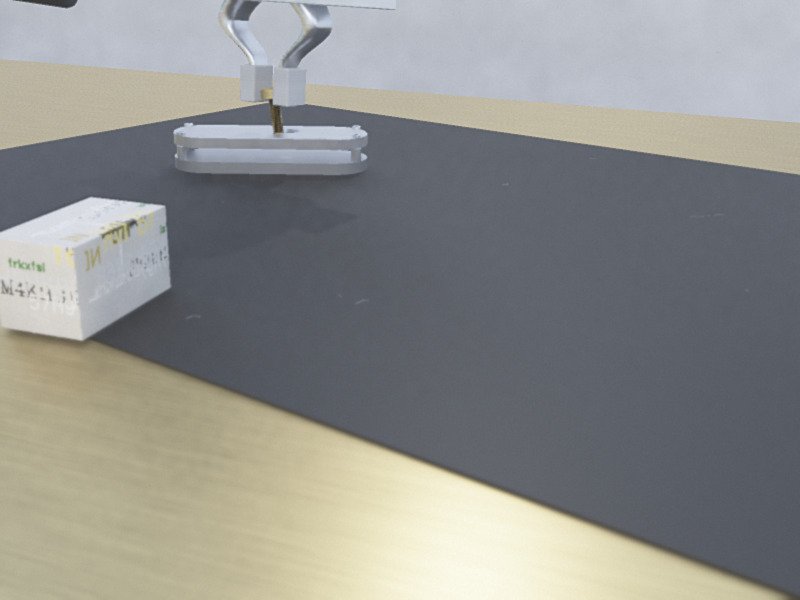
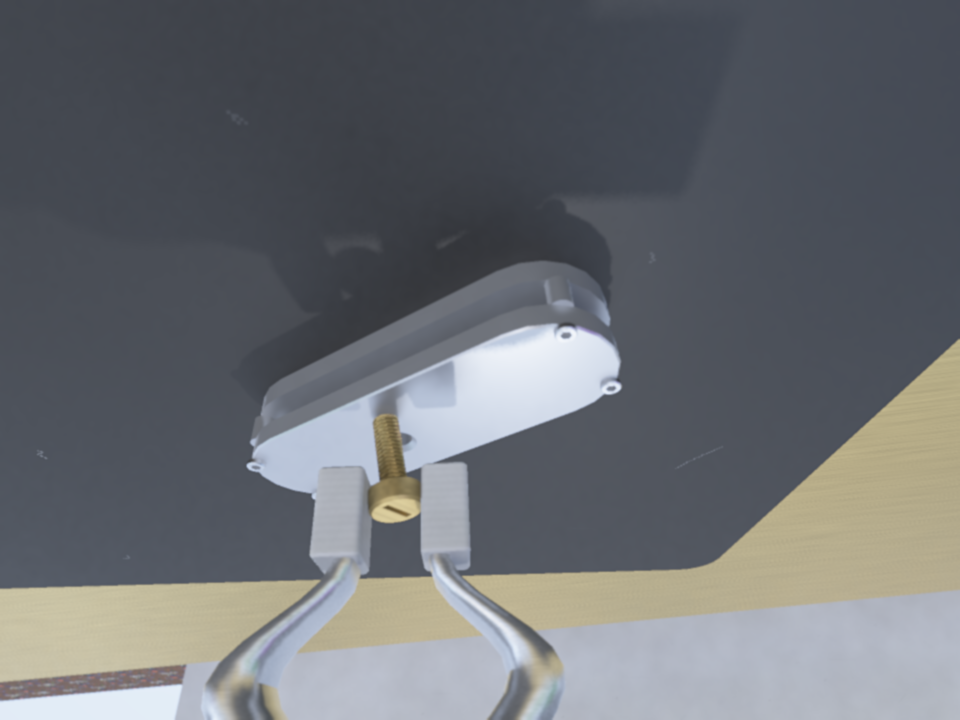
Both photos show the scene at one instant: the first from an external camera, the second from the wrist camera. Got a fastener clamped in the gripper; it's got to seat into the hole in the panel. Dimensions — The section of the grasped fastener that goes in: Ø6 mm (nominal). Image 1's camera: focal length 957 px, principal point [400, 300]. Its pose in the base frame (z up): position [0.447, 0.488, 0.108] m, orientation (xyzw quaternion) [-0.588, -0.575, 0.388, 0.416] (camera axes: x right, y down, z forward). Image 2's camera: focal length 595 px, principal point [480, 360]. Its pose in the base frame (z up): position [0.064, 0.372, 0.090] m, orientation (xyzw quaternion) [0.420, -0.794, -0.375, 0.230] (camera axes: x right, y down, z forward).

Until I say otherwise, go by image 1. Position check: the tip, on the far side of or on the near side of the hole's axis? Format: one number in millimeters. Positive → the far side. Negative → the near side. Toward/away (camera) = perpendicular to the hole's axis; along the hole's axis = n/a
-9.3

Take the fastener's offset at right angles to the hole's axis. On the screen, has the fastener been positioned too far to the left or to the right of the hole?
It has been positioned too far to the left.

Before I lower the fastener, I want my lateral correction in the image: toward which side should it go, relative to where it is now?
The right.

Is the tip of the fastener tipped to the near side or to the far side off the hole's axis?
Near side

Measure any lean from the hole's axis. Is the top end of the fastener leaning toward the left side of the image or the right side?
Left side

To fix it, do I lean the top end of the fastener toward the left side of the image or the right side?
Right side
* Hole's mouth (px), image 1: [290, 131]
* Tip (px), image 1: [278, 133]
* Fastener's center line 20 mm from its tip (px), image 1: [272, 92]
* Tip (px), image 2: [385, 420]
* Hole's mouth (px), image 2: [396, 442]
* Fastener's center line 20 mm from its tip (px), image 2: [396, 502]
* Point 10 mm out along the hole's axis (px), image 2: [394, 480]
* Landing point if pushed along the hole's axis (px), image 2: [385, 418]
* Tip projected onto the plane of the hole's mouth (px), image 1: [278, 134]

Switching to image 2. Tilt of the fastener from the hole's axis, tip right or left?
Left

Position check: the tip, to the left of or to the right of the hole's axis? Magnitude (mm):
Left, 2.7 mm

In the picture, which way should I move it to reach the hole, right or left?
right
